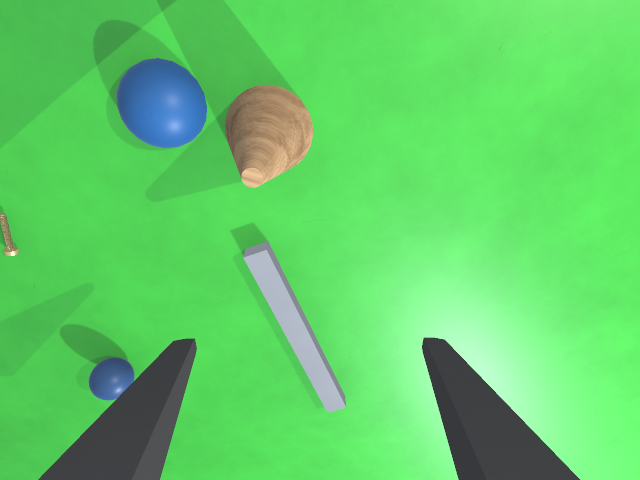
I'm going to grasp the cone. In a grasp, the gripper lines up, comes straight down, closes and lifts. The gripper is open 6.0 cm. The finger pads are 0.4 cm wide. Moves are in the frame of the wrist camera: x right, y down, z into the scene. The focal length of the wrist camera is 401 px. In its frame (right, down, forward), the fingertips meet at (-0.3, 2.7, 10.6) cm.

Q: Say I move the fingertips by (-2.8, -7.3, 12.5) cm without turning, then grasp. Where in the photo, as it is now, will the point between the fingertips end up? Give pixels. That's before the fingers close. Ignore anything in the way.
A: (267, 160)

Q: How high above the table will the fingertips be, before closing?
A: 7.7 cm

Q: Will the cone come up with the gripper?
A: Yes.
